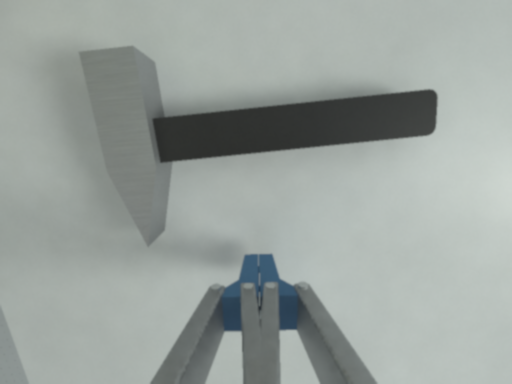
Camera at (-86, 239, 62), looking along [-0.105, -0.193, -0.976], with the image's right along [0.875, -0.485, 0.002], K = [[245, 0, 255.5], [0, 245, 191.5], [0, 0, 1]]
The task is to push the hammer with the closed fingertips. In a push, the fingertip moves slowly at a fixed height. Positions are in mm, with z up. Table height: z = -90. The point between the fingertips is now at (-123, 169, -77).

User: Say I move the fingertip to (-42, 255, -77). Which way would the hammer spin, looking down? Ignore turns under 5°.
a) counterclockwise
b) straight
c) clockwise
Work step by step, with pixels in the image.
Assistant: The push goes from (258, 267) to (313, 66).
In the image, it goes mostly up.
The center of mass is at (150, 136).
The push's line passes right of the center of mass.
Pushing up, right of the center of mass, turns it counterclockwise.
Answer: a
